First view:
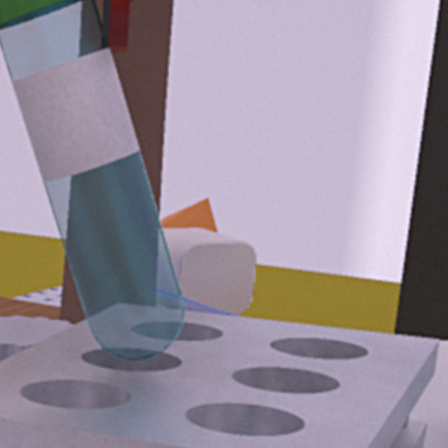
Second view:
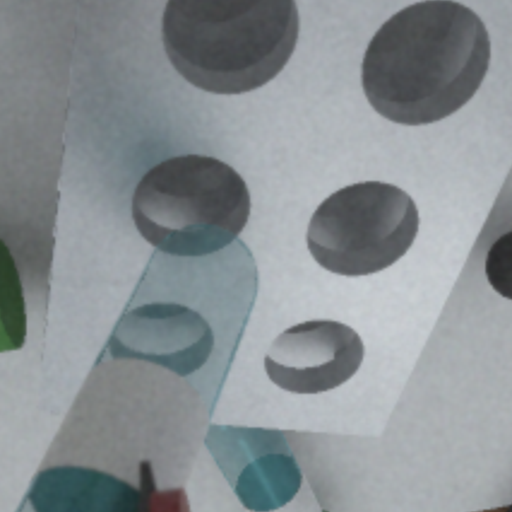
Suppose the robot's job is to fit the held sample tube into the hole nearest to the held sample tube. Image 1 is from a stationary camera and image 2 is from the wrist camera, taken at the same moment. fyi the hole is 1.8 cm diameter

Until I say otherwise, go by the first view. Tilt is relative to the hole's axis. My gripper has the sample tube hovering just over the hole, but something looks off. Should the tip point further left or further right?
Further left.
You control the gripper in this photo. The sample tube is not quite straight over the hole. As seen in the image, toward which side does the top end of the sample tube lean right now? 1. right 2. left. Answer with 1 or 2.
2
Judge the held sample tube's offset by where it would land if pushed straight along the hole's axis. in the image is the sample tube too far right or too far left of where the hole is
too far right
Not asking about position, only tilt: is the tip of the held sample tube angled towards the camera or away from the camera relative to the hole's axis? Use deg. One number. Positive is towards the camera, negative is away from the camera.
+1.0
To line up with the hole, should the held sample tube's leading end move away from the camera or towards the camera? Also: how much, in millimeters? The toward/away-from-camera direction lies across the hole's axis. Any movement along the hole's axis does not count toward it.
6.4 mm away
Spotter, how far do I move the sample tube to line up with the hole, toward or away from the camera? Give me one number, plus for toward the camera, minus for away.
-6.4 mm
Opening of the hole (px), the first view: (131, 359)
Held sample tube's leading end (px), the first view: (149, 356)
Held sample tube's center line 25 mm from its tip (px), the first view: (107, 219)
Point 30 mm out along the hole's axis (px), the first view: (143, 190)
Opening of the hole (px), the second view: (191, 208)
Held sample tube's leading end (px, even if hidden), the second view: (217, 248)
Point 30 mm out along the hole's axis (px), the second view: (207, 341)
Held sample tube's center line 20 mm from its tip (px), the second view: (178, 333)
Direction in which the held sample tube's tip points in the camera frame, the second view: [0.25, -0.68, 0.69]
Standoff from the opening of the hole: 2.2 mm
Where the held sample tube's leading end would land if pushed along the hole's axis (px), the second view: (215, 240)
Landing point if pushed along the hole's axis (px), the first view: (148, 368)
